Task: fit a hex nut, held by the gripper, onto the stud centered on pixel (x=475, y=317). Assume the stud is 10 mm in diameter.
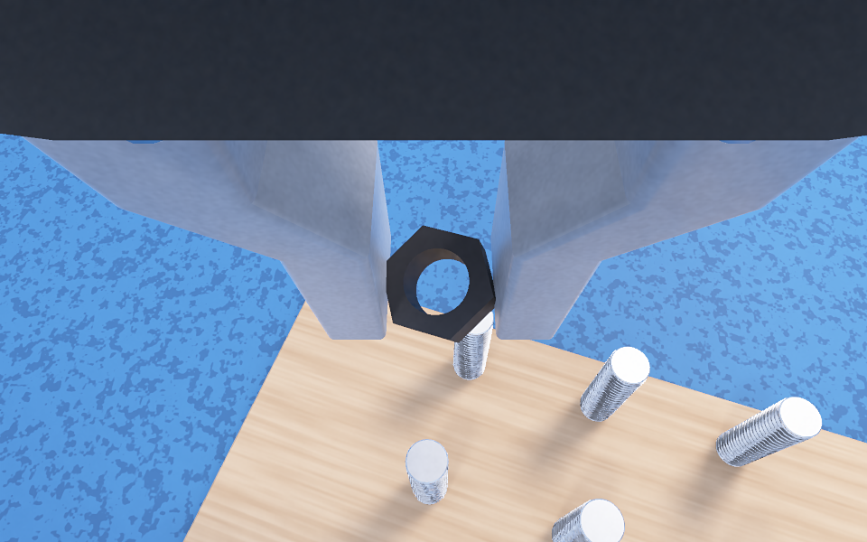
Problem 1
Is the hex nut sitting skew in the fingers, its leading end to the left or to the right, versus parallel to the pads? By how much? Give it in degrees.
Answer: Right, 11 deg
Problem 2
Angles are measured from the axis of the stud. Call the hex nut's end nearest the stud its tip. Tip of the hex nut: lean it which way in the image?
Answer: Left
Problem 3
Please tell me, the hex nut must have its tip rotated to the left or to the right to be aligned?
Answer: To the left.
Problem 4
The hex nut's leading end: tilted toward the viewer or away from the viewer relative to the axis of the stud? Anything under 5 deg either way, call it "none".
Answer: Away
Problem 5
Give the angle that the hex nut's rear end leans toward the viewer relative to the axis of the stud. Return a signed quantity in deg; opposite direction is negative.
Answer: 20
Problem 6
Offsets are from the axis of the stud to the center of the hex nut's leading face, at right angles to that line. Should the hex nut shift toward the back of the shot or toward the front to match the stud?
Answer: Toward the back
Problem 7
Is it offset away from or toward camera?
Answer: Toward
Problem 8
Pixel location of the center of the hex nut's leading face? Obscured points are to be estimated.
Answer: (446, 289)
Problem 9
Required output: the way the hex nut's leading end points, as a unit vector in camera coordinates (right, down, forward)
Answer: [0.20, 0.19, 0.96]
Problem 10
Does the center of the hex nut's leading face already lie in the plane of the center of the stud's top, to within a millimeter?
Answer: No
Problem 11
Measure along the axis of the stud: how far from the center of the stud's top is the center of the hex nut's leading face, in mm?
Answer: 46.9 mm
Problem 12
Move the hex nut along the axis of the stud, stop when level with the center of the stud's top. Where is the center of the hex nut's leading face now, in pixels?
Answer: (444, 379)
